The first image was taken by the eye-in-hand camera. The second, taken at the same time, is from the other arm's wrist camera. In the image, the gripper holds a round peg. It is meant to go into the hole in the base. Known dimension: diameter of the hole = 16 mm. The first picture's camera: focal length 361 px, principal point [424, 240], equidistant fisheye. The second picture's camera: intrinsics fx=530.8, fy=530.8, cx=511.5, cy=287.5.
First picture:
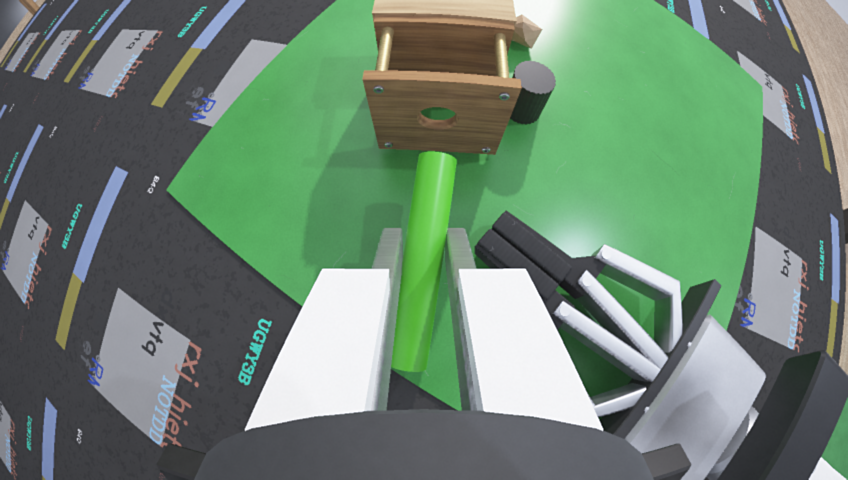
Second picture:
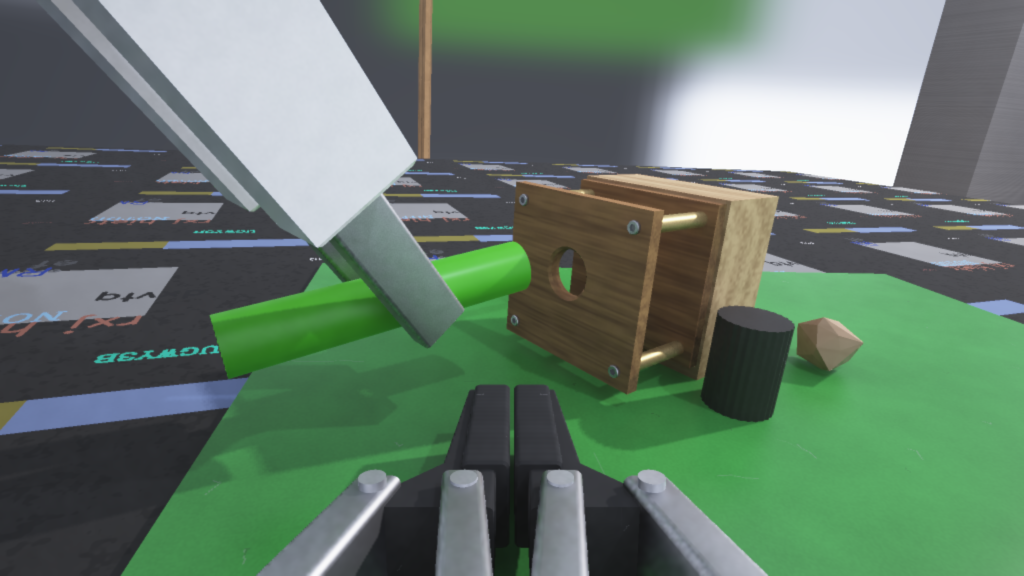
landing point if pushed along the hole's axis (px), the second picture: [569, 257]

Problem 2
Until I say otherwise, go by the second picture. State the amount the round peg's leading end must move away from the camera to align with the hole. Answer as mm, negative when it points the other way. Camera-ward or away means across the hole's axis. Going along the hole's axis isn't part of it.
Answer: 2.6

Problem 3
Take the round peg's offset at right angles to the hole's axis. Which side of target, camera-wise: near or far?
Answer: Near.

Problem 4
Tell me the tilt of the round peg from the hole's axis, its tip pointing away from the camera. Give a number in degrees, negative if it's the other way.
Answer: -8

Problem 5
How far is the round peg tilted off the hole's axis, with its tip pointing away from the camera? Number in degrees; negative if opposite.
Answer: -8
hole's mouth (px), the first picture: [437, 118]

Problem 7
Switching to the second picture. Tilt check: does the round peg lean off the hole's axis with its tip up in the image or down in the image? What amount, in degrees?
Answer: up, 5°
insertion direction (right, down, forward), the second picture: [0.78, -0.15, 0.61]

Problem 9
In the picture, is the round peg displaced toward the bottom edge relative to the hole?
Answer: No
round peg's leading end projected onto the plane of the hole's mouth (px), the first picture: [439, 111]
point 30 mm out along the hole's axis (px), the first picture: [434, 183]
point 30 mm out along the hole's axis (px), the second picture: [492, 287]
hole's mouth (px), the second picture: [566, 273]
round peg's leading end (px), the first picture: [437, 158]
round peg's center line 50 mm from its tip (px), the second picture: [349, 311]
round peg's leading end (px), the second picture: [516, 266]
